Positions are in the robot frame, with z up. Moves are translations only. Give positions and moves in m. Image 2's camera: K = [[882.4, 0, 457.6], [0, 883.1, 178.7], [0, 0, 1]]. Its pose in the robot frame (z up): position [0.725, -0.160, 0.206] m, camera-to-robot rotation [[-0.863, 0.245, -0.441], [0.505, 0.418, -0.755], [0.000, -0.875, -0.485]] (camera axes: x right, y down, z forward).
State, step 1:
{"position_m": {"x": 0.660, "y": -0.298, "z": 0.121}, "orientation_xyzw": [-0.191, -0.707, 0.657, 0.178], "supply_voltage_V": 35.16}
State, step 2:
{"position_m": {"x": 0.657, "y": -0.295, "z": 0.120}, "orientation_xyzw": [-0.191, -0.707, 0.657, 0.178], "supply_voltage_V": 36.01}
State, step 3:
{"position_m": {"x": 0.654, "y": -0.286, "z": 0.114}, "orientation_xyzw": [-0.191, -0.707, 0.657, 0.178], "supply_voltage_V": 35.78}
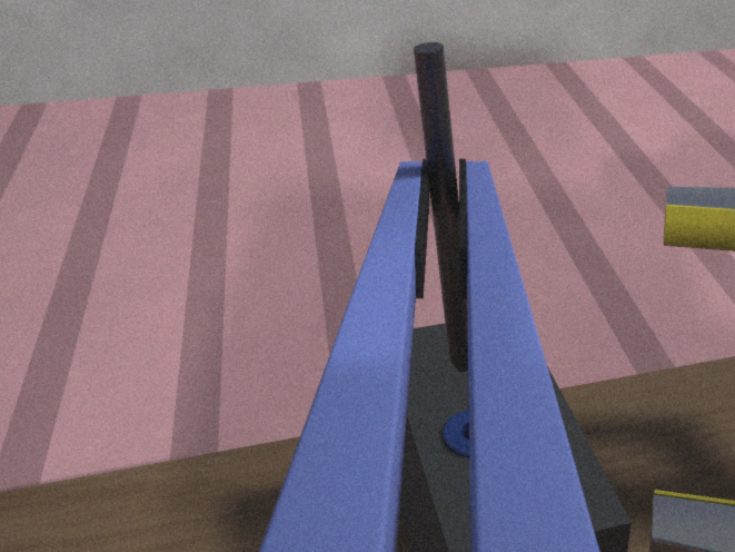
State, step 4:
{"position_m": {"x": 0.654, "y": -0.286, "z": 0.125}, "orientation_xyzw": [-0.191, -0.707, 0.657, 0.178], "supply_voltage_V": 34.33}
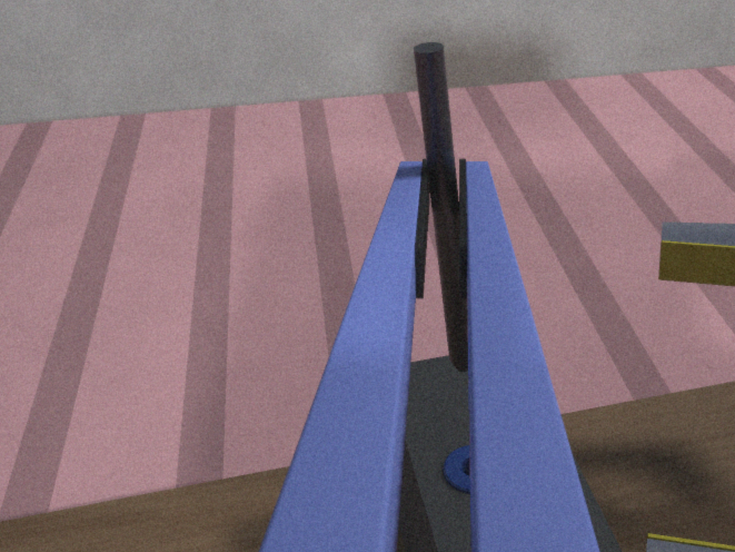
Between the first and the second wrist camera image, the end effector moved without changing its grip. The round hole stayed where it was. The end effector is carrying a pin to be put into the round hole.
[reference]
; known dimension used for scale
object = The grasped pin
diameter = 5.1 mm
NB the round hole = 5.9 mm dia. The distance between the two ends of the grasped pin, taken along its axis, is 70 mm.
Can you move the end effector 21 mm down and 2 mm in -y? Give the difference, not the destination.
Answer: {"x": 0.000, "y": -0.002, "z": -0.021}
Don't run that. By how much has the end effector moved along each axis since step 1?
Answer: {"x": -0.006, "y": 0.012, "z": 0.004}
